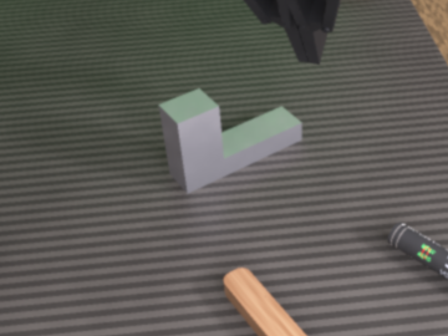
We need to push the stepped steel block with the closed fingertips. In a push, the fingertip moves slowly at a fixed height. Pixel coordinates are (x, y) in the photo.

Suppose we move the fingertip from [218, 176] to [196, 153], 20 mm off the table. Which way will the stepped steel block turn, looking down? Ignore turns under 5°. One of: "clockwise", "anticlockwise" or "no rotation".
clockwise
